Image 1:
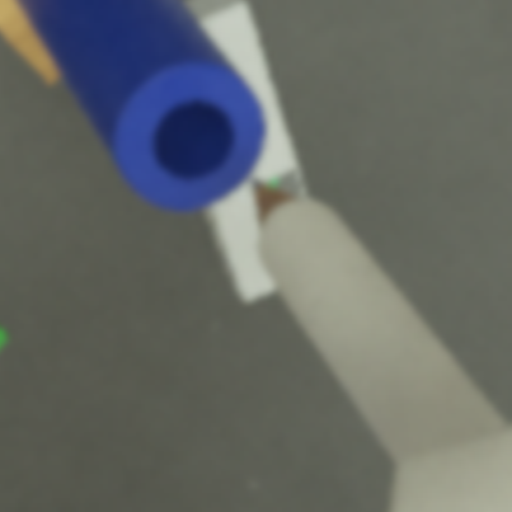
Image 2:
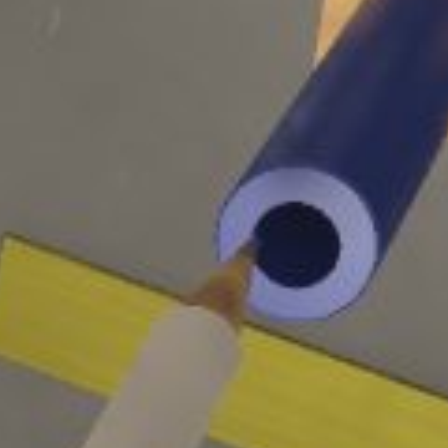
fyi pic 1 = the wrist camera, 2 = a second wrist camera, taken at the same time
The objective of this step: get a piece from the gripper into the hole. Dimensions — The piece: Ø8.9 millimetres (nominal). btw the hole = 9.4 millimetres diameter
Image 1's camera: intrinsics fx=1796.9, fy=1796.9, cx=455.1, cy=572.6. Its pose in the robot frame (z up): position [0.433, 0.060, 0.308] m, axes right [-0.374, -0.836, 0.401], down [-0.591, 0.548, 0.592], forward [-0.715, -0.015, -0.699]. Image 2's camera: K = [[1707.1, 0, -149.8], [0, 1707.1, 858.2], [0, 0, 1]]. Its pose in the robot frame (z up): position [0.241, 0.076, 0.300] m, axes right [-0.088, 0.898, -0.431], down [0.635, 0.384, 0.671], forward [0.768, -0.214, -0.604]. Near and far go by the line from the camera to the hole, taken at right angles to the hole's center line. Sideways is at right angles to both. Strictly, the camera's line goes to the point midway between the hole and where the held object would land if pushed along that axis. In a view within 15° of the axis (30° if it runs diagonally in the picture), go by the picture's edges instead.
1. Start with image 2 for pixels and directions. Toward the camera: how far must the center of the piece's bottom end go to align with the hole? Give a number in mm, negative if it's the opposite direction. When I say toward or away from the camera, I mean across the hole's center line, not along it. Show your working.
Image 2: leading end at (255, 239), hole at (295, 246)
Image 1: leading end at (254, 180), hole at (193, 140)
Let g be the gap along the axis, d the offset away from image 2's camera, and s the offset to the right in image 2
s ≈ -3.8 mm
In image 2 it looks 1.3 mm out along the axis: 0.48 g + 0.87 d + 0.02 s = 1.3
In image 1 it looks 7.1 mm out along the axis: 0.5 g - 0.83 d - 0.25 s = 7.1
Solving: g = 7.8 mm, d = -2.7 mm
=> -2.7

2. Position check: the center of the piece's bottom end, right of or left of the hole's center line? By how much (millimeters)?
left, 3.8 mm

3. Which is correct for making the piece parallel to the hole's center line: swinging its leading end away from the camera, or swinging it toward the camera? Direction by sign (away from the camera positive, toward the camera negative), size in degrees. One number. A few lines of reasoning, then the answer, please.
If it were straight, the piece would be seen about 29° from end-on
It's seen about 36° from end-on
Its rear end leans 36 - 29 = 7° away from the camera, so its leading end points toward the camera
=> 7

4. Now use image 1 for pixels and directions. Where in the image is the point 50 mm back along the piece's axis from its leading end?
(404, 382)

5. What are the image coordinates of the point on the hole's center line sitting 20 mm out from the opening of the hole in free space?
(252, 224)

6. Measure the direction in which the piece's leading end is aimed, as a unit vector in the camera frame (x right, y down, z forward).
[-0.34, -0.52, 0.78]

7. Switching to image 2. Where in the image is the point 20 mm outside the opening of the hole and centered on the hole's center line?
(238, 340)

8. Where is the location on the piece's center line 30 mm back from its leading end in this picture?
(151, 427)

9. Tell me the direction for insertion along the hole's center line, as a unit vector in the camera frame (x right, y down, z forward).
[0.43, -0.67, 0.60]

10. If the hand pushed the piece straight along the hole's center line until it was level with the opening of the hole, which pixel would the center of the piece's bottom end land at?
(277, 205)

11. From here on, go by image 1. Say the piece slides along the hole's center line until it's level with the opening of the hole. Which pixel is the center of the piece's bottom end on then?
(231, 149)
